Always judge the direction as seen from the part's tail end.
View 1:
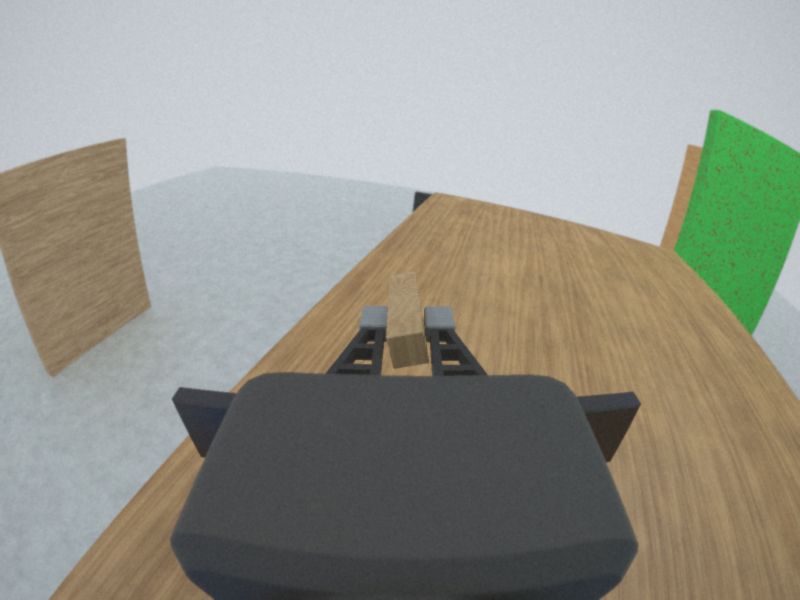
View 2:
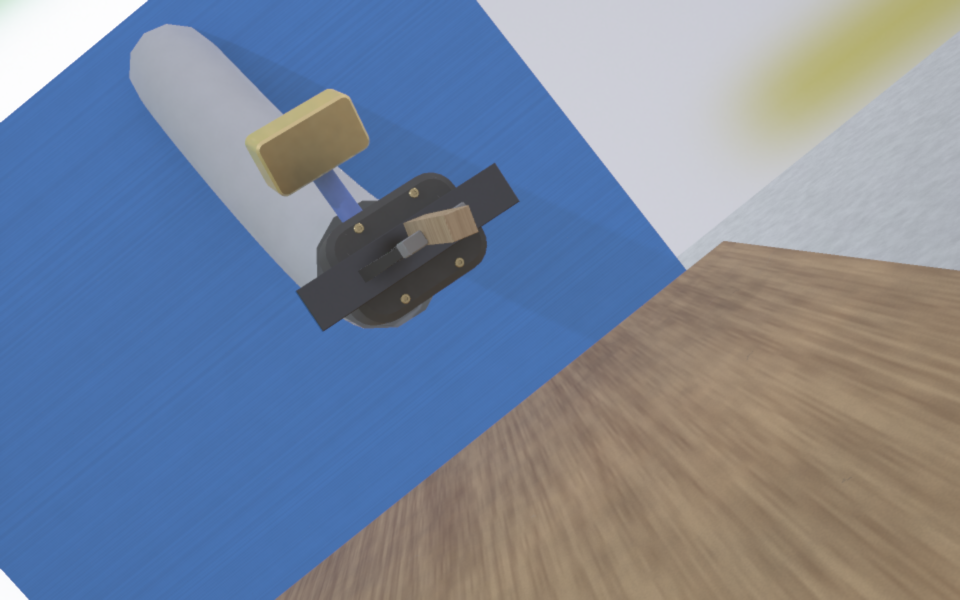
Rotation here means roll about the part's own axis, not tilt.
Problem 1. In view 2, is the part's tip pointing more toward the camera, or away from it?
toward
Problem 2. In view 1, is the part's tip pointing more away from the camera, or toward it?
away
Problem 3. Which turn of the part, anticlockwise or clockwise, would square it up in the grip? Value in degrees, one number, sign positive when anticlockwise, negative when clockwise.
-11
